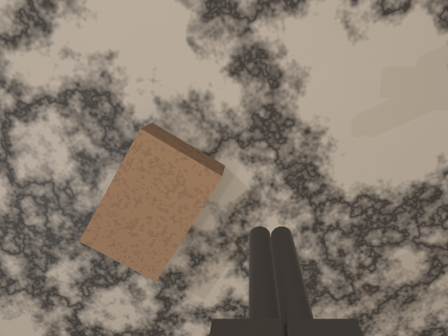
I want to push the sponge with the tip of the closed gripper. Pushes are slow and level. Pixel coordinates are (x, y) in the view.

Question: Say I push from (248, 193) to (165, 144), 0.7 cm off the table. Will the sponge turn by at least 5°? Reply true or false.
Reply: true
